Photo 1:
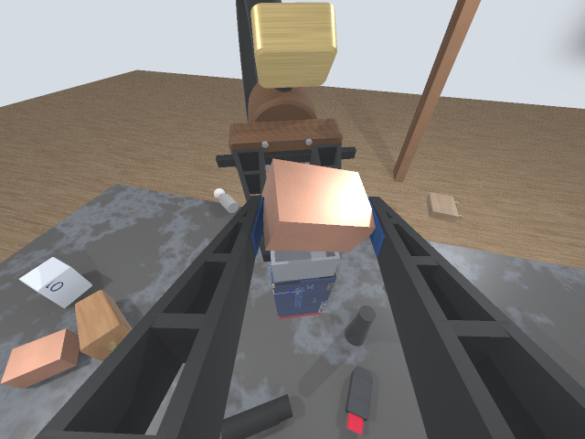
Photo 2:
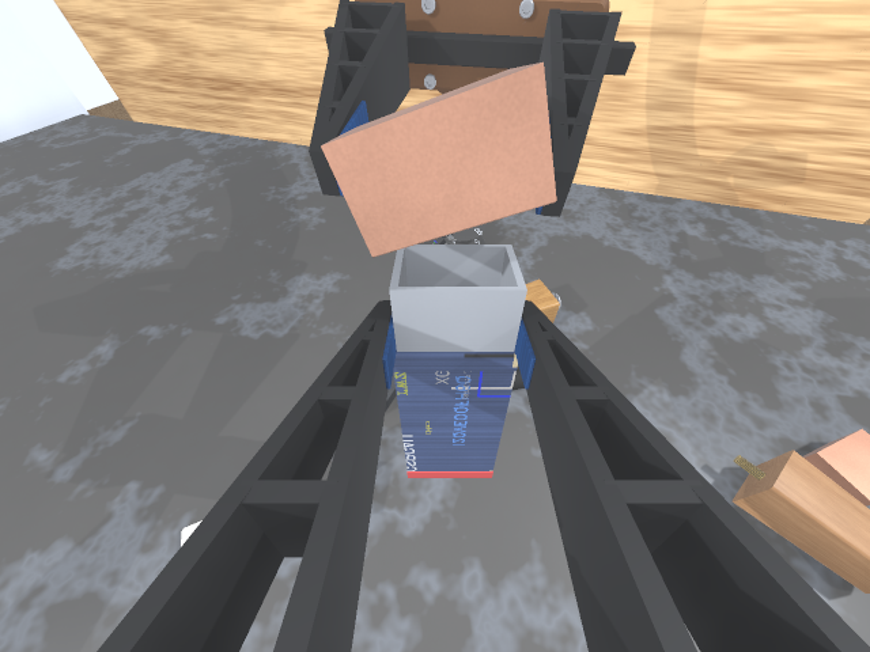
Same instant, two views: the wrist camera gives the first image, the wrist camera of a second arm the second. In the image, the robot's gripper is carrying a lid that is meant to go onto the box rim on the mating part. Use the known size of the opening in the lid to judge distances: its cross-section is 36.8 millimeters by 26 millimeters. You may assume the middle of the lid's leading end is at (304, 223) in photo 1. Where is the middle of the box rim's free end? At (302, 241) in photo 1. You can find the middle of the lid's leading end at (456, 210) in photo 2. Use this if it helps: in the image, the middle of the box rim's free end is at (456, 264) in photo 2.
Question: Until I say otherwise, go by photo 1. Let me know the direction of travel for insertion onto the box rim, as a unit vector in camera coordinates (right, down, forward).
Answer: [-0.01, 0.60, 0.80]
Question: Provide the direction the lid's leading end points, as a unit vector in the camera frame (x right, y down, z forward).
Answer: [-0.31, 0.53, 0.79]
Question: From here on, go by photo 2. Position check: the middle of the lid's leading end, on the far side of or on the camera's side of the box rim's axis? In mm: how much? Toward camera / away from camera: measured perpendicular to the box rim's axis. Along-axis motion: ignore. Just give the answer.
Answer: Camera's side, 0.4 mm
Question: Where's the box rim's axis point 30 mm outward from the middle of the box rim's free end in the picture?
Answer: (461, 146)
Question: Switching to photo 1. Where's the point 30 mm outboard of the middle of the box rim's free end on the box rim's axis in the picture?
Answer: (305, 204)
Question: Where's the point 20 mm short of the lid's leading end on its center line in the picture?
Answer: (321, 197)
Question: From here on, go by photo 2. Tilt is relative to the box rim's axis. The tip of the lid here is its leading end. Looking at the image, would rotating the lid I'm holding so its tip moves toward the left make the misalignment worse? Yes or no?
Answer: No
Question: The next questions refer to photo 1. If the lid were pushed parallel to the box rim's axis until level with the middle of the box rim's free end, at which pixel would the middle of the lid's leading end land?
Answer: (303, 240)
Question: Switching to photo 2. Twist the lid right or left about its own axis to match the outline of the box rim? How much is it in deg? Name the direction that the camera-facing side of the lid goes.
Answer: Left, 1 deg
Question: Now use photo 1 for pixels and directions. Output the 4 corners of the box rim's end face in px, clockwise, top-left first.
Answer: (268, 225), (330, 220), (340, 258), (271, 265)
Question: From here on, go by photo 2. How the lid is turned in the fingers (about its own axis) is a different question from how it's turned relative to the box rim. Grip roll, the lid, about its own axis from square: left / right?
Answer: Right
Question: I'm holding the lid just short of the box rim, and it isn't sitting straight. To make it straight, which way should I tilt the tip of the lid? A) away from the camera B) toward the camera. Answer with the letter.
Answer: A
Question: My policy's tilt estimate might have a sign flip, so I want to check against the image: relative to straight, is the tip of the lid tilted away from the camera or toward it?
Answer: The tip is tilted toward the camera.
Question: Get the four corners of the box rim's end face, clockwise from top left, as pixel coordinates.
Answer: (398, 244), (511, 244), (527, 289), (389, 289)
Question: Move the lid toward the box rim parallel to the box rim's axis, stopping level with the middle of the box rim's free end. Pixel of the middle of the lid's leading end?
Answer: (454, 265)
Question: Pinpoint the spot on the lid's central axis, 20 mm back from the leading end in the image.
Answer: (431, 119)
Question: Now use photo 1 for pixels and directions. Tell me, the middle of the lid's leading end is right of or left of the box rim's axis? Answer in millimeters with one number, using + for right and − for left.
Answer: 0.4
